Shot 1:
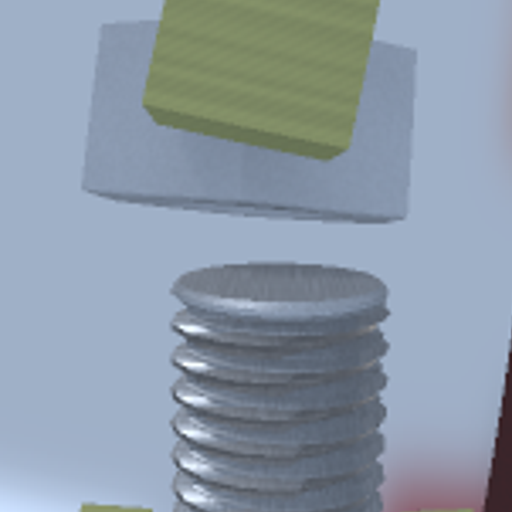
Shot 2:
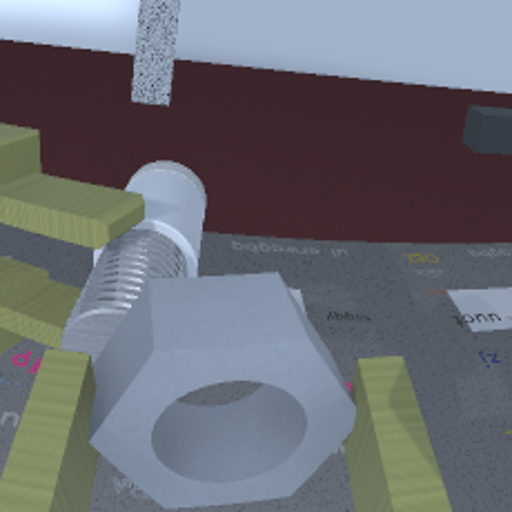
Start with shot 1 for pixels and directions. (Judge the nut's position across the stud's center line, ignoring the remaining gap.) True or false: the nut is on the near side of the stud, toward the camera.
False
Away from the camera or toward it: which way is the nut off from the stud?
away
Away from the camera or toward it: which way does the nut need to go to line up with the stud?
toward
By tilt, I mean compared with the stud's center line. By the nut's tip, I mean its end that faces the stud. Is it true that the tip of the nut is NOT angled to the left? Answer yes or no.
no
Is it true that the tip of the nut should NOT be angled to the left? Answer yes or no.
yes
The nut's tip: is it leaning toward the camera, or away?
toward
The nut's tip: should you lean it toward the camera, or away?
away
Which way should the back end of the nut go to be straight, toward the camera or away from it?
Toward the camera, by 9°.
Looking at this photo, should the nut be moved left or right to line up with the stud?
It should be moved right.
